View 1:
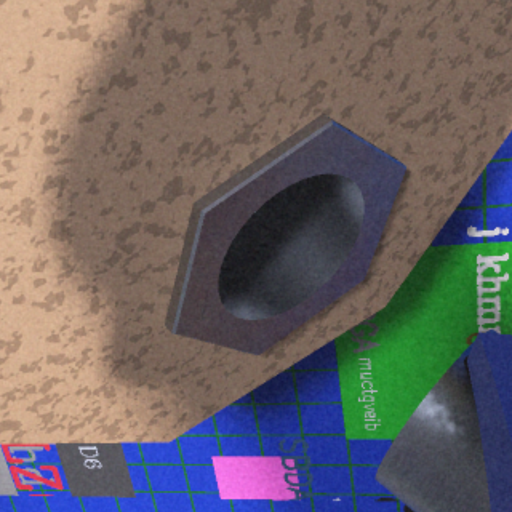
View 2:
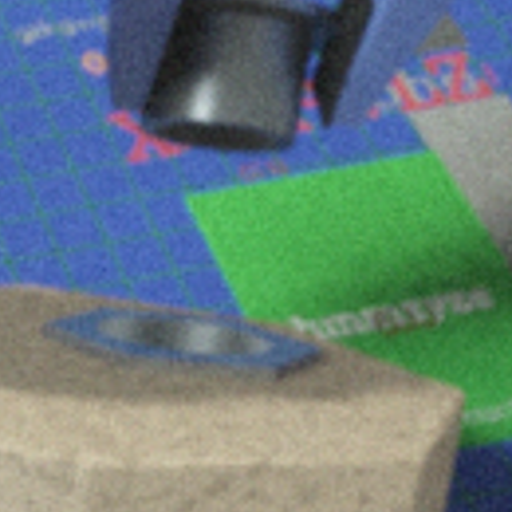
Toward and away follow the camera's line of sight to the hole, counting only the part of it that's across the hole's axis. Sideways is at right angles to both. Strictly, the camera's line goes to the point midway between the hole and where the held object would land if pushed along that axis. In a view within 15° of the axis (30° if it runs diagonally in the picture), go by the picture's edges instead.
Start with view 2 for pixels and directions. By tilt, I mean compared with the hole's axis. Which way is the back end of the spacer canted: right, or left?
It's canted right.
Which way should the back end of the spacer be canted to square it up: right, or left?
It should be canted left.
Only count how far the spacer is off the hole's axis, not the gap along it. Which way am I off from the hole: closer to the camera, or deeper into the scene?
Closer to the camera.
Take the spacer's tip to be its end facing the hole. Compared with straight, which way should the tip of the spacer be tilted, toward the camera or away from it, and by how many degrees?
Away from the camera, 16°
